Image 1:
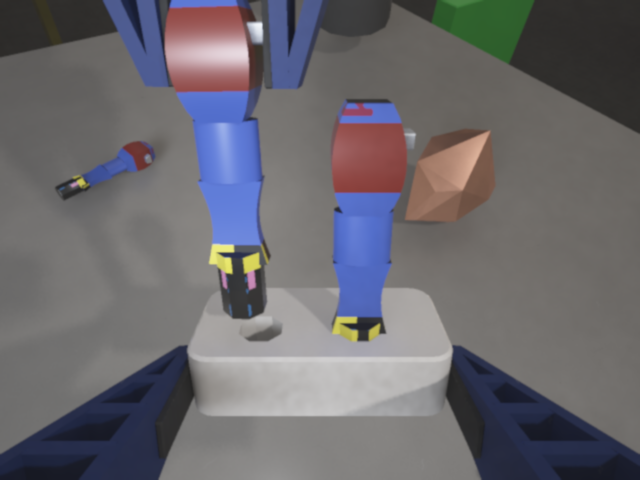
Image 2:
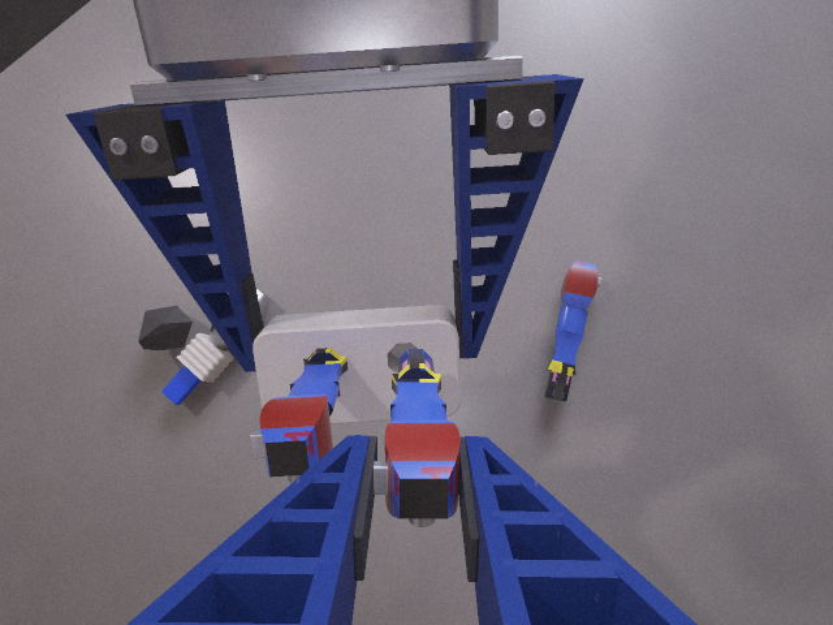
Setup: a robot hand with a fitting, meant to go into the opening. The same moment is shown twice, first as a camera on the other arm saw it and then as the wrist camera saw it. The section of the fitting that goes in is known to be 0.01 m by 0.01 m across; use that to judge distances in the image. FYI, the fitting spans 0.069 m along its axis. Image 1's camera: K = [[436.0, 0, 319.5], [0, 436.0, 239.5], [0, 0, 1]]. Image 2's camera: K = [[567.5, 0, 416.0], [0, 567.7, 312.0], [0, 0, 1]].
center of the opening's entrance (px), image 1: (261, 328)
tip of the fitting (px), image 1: (245, 307)
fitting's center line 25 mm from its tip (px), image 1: (235, 213)
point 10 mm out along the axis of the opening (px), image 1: (258, 294)
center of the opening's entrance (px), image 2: (404, 359)
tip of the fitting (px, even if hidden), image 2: (415, 364)
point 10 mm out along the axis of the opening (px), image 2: (404, 371)
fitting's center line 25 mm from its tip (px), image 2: (417, 399)
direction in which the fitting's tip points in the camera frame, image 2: [-0.02, -0.27, 0.96]
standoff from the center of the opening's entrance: 6.6 mm
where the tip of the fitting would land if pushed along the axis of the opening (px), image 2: (415, 356)
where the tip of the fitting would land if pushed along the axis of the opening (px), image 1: (247, 330)
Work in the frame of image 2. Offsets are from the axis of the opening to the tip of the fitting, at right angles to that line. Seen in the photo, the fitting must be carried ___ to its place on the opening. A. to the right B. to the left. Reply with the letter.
B
